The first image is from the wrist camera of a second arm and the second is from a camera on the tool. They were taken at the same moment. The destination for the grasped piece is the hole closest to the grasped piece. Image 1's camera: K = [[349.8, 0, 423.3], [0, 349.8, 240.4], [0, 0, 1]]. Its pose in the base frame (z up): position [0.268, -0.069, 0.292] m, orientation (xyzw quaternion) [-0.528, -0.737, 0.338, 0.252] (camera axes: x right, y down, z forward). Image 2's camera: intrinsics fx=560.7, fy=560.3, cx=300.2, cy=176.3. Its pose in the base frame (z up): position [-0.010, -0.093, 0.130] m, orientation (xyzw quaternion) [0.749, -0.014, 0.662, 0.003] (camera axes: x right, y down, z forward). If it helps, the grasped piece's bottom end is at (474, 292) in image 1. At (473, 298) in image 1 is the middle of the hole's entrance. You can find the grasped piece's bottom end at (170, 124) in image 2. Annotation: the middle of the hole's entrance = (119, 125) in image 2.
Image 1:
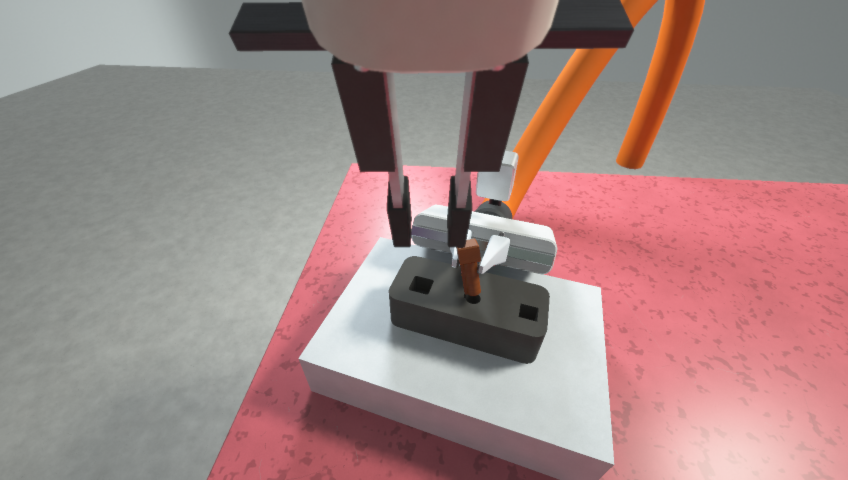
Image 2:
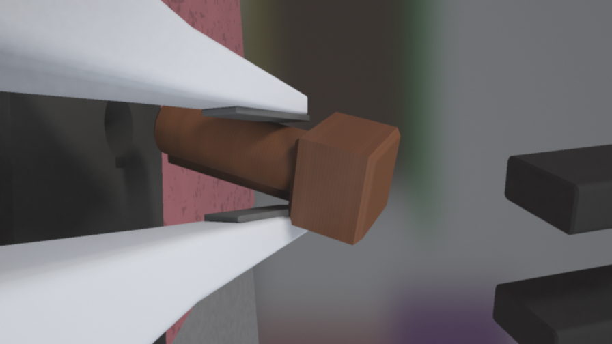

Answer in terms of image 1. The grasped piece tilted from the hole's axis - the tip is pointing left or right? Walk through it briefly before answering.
Tip at (474, 292)
30 mm back along its center line: (468, 256)
If it were straight, that would be at (478, 263)
The difference has a component of 11.0 px left
At about 1.43 px/mm, that's 11.0 / 1.43 = 7.7 mm
Its back end leans asin(7.7 / 30) = 15° that way, so its tip points right
Final answer: Right
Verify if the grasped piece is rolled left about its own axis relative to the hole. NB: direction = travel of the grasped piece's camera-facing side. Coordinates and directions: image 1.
No
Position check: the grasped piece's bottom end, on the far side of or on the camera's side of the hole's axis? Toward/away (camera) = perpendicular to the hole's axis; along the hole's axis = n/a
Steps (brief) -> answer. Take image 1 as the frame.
Image 1: tip at (474, 292), hole at (473, 298)
Image 2: tip at (170, 124), hole at (119, 125)
Let g be the gap along the axis, d the offset away from image 1's camera, and s the offset to the right in image 1
s ≈ 0.0 mm
In image 1 it looks 4.2 mm out along the axis: 0.66 g + 0.75 d = 4.2
In image 2 it looks 8.9 mm out along the axis: 0.91 g - 0.42 d - 0.01 s = 8.9
Solving: g = 8.8 mm, d = -2.1 mm
Final answer: Camera's side
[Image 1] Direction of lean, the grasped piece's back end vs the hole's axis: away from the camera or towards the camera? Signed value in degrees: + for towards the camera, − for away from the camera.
-15
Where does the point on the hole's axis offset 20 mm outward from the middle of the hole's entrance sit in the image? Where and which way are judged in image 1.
(476, 280)
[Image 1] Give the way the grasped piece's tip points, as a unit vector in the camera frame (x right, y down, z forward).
[0.18, 0.91, 0.37]
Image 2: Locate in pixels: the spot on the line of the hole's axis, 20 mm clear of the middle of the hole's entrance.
(227, 123)
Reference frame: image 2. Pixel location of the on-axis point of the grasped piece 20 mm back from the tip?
(267, 152)
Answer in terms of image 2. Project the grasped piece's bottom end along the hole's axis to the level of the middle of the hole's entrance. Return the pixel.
(124, 125)
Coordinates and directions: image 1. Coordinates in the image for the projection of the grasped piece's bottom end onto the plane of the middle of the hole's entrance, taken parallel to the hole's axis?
(472, 300)
